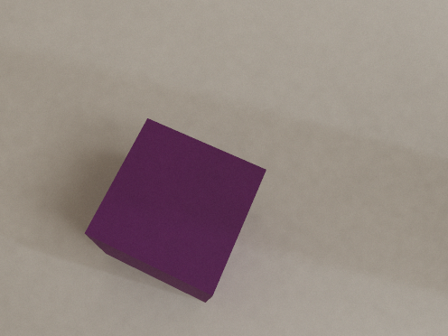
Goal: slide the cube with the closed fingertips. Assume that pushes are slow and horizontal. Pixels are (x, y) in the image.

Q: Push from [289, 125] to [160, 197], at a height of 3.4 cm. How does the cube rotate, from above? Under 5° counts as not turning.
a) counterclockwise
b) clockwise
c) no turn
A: a
